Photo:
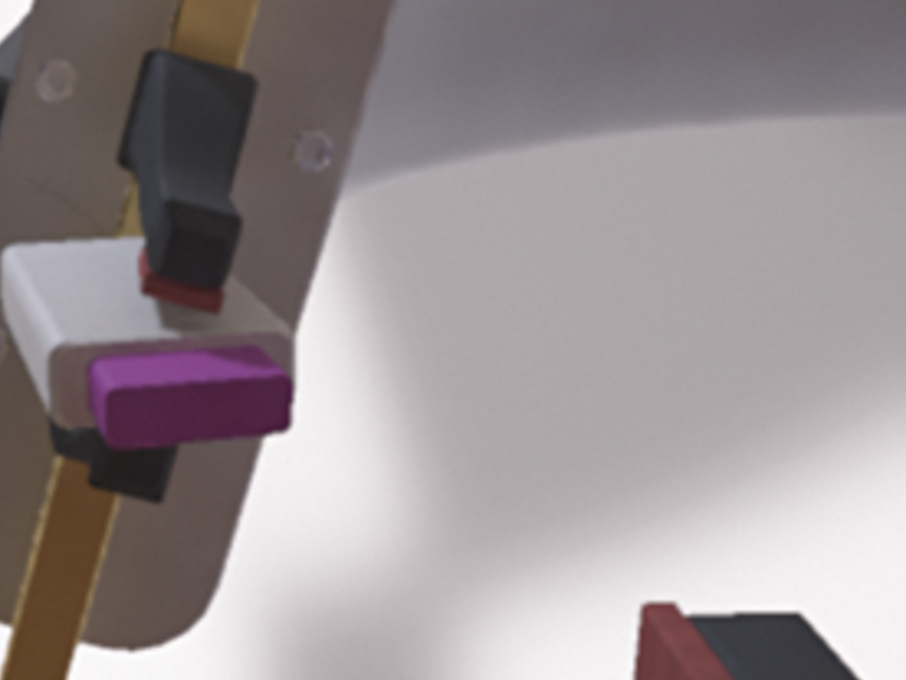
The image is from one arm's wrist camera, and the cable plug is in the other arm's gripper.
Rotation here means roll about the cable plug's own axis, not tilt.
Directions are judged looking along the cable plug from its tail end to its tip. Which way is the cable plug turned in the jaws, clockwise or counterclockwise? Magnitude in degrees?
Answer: 16 degrees clockwise
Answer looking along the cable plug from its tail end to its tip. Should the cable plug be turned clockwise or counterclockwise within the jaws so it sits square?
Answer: counterclockwise
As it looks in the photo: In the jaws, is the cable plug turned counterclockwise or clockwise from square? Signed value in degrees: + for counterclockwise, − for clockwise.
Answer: +16
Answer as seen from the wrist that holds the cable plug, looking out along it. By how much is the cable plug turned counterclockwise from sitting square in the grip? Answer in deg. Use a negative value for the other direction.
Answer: -16
